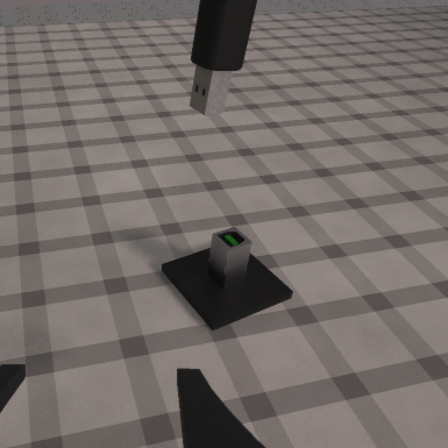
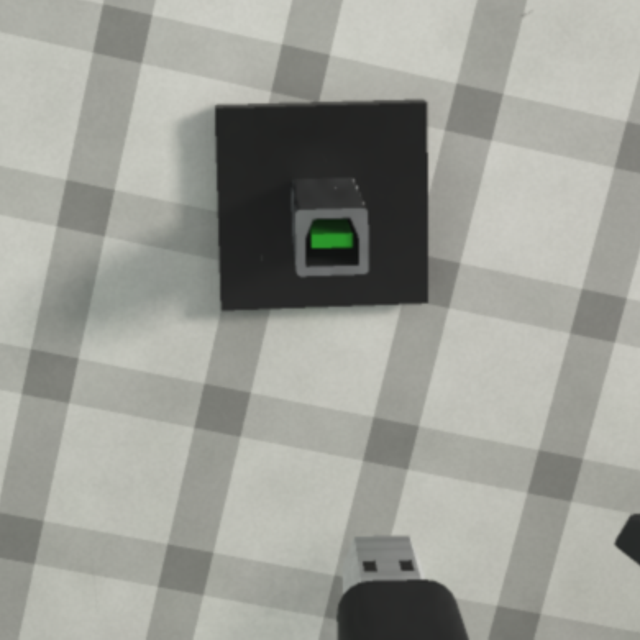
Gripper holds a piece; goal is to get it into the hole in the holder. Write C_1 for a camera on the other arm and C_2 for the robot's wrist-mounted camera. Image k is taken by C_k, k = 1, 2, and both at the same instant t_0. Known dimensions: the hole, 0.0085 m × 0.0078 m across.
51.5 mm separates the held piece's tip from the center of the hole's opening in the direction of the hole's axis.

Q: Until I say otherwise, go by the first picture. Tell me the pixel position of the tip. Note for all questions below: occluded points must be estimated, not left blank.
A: (207, 110)
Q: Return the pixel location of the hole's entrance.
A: (231, 238)
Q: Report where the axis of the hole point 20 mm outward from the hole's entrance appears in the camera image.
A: (239, 191)
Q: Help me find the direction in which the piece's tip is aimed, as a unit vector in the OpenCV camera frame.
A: [-0.12, 0.79, 0.60]
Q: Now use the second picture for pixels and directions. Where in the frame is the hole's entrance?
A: (332, 242)
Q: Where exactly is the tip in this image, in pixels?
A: (382, 571)
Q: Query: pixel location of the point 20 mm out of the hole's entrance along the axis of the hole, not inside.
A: (344, 289)
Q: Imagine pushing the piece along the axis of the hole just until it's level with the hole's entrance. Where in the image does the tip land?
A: (337, 348)
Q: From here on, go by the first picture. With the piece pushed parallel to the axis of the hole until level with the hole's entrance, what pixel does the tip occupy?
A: (193, 252)
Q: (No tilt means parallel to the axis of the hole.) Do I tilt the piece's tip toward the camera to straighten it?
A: No.
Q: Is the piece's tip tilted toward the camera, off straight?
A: Yes.
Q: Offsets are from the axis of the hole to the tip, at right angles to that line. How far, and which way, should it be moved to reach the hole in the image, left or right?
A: 13 mm right
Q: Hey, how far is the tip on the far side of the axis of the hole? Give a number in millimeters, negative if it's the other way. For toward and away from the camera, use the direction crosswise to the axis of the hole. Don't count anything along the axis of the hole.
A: -11
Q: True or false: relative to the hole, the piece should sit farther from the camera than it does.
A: True
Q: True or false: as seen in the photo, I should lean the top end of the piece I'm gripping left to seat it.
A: True
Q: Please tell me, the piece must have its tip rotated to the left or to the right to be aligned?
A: To the right.
